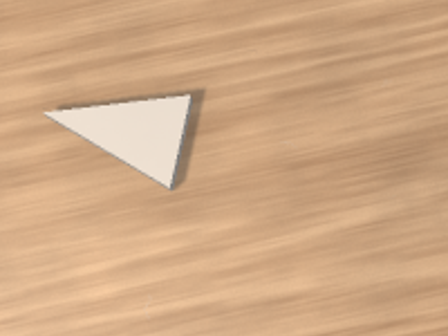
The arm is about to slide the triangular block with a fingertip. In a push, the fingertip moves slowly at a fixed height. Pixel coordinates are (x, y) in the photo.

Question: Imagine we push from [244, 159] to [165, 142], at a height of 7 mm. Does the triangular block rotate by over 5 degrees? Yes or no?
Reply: No
